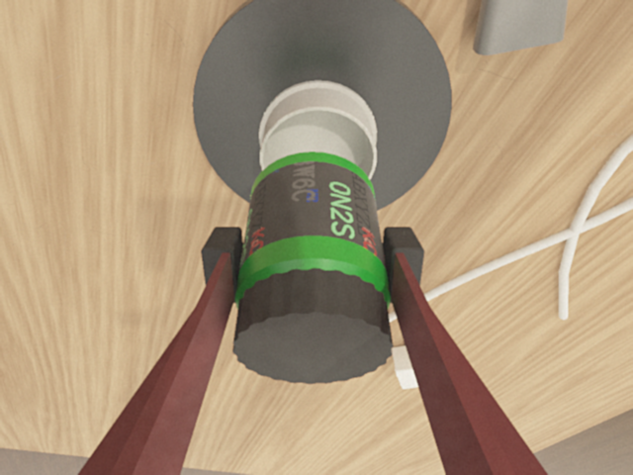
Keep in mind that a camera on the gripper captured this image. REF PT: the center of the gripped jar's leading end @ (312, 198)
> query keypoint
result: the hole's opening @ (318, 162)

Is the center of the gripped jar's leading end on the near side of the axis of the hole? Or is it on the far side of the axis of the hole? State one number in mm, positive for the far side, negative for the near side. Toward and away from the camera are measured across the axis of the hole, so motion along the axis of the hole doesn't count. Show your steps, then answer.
Leading end at (312, 198), hole at (318, 162)
Gap along the axis ≈ 29.9 mm
Pushed straight in, it lands at (312, 152)
Its miss has a component of 9.8 px to the near side
Scale that way ≈ 2.08 px/mm
Offset = 9.8 / 2.08 = 4.7 mm
So: -4.7

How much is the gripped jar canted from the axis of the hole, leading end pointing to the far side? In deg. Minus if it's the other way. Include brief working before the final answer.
If it were straight, the gripped jar would be seen about 38° from end-on
It's seen about 43° from end-on
Its tail end leans 43 - 38 = 5° to the far side, so its leading end points to the near side
So: -5

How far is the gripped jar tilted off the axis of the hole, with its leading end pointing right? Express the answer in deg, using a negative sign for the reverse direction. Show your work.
Leading end at (312, 198)
50 mm back along its center line: (312, 324)
If it were straight, that would be at (312, 316)
The difference has a component of 0.1 px left
At about 3.76 px/mm, that's 0.1 / 3.76 = 0.0 mm
Its tail end leans asin(0.0 / 50) = 0° that way
So: 0
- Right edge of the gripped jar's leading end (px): (367, 197)
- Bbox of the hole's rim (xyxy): [263, 110, 373, 204]
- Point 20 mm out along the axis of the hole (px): (318, 191)
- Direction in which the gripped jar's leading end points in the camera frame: [0.00, -0.75, 0.67]
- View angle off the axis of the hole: 33°
